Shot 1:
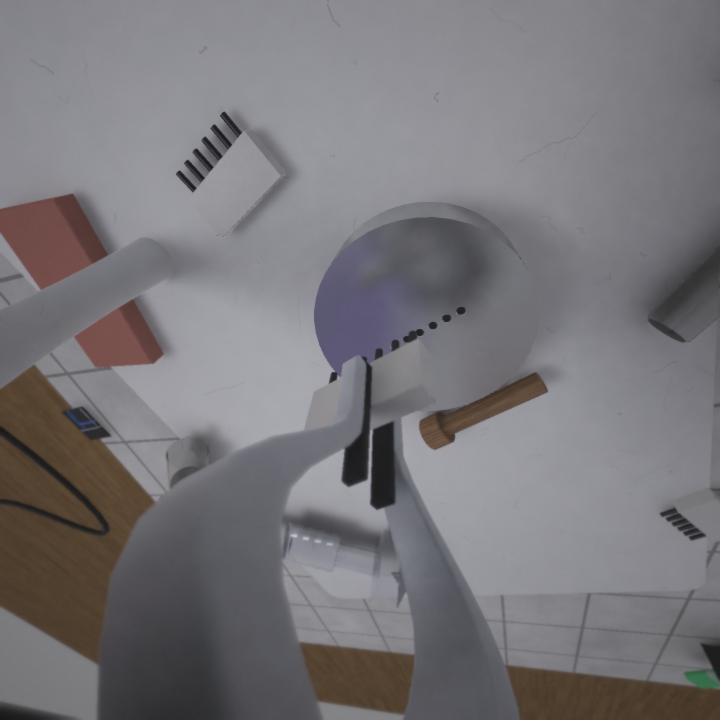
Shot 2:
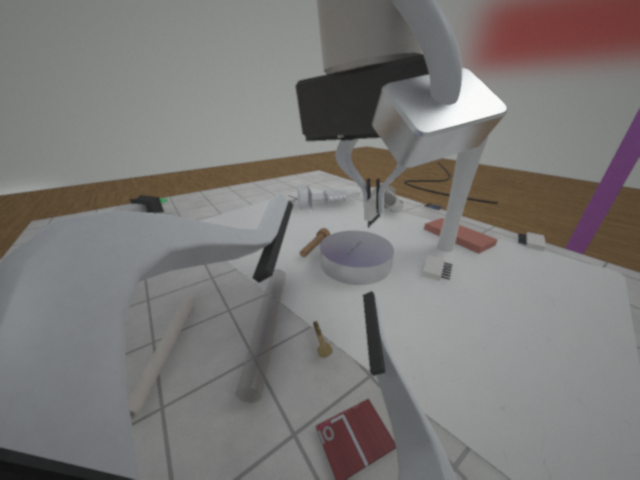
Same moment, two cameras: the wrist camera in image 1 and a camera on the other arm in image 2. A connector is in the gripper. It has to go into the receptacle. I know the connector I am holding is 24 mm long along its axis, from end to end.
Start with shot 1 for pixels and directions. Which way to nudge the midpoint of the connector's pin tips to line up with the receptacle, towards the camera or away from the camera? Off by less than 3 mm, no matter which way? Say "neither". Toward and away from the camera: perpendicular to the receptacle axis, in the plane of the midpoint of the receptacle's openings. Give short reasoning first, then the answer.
Shot 1: leading end at (371, 355), receptacle at (426, 329)
Shot 2: leading end at (374, 222), receptacle at (354, 247)
Let g be the gap along the axis, d the offset away from shot 1's camera, and s the offset to the right in shot 1
s ≈ -15.2 mm
In shot 1 it looks 6.7 mm out along the axis: 0.51 g + 0.86 d + 0.11 s = 6.7
In shot 2 it looks 24.8 mm out along the axis: 0.87 g + 0.44 d - 0.24 s = 24.8
Solving: g = 27.7 mm, d = -6.7 mm
Answer: away
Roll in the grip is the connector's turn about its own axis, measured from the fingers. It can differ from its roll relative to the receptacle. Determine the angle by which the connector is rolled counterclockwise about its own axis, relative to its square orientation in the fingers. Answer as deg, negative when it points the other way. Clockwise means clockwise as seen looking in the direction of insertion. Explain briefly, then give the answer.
Across its leading end, its midline runs from (332, 375) to (415, 332)
Square in the fingers, that would run from (332, 376) to (414, 331)
So it's rolled about 1° clockwise
Answer: -1
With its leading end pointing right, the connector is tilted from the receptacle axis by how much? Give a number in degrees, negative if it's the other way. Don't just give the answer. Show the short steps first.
Leading end at (371, 355)
10 mm back along its center line: (368, 380)
If it were straight, that would be at (366, 378)
The difference has a component of 2.9 px right
At about 4.08 px/mm, that's 2.9 / 4.08 = 0.7 mm
Its tail end leans asin(0.7 / 10) = 4° that way, so its leading end points left
Answer: -4
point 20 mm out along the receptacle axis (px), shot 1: (425, 364)
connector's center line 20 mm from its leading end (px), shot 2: (374, 201)
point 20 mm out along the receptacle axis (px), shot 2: (355, 229)
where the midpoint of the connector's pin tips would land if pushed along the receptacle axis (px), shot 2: (371, 247)
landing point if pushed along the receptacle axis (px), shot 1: (382, 307)
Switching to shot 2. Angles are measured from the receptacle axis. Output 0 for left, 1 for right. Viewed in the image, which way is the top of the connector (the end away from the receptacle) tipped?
0
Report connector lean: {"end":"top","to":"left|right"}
{"end":"top","to":"left"}
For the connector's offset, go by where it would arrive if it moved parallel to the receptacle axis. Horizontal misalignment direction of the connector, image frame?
right
